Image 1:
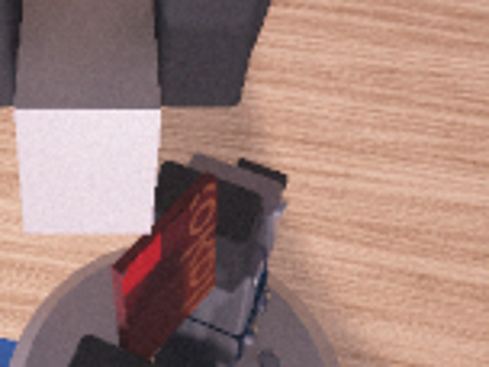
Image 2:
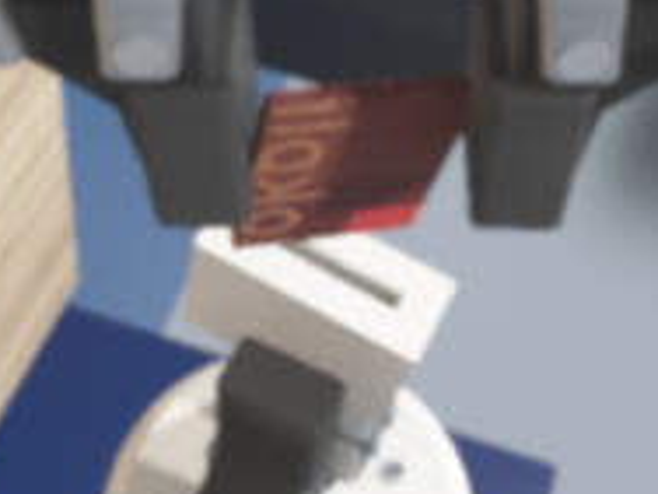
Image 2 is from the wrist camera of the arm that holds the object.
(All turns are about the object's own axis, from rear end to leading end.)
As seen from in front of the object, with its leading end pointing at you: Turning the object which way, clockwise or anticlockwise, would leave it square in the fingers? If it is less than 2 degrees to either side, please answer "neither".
anticlockwise
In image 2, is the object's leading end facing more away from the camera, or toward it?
away
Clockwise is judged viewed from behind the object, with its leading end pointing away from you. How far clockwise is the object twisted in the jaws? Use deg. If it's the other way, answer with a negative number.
-15
